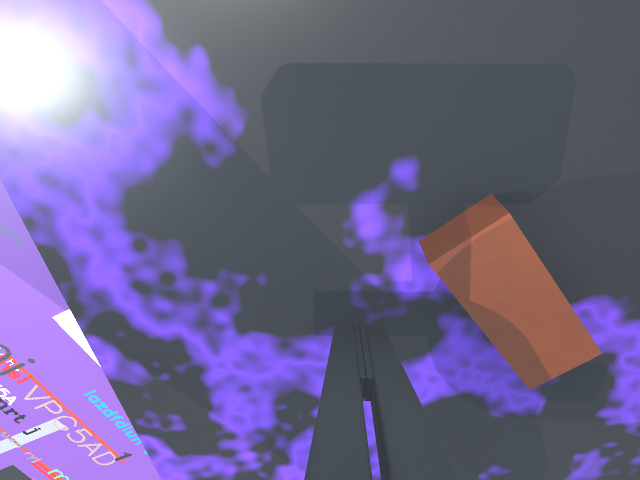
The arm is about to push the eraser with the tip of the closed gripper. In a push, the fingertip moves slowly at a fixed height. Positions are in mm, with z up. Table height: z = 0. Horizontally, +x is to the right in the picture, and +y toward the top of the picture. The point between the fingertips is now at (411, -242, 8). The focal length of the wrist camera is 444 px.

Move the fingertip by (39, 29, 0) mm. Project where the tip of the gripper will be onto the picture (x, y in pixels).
(504, 251)

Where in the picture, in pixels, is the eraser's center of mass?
(511, 298)

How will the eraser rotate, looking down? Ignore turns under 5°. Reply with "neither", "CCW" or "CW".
CW

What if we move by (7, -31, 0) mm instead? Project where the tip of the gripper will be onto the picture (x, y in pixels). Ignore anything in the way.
(376, 407)

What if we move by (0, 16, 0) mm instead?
(360, 291)
